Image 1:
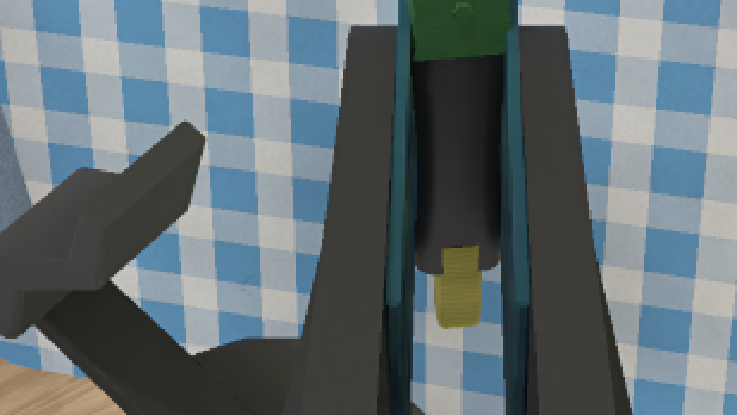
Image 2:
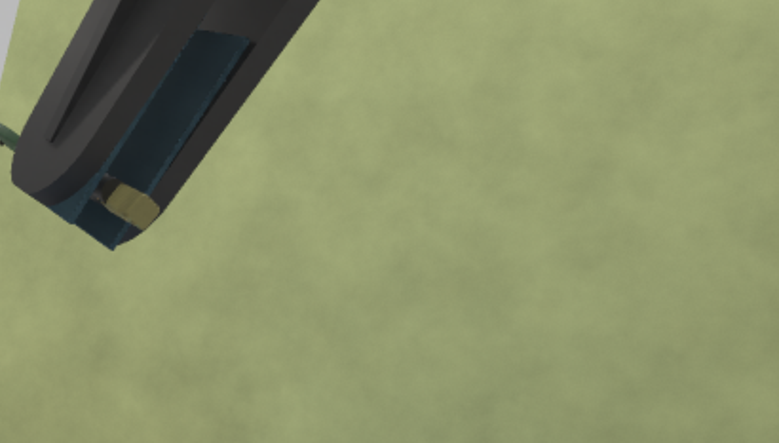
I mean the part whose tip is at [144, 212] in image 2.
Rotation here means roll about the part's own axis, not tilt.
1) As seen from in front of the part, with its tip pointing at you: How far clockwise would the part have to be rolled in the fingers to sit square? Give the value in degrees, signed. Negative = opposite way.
-7

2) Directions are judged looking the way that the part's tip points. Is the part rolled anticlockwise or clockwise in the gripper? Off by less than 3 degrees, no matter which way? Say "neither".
Anticlockwise

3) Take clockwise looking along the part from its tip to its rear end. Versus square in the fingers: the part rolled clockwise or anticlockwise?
Clockwise

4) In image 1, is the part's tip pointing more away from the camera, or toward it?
Away

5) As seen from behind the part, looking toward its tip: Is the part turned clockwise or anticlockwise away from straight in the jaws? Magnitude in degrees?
Anticlockwise, 7 degrees
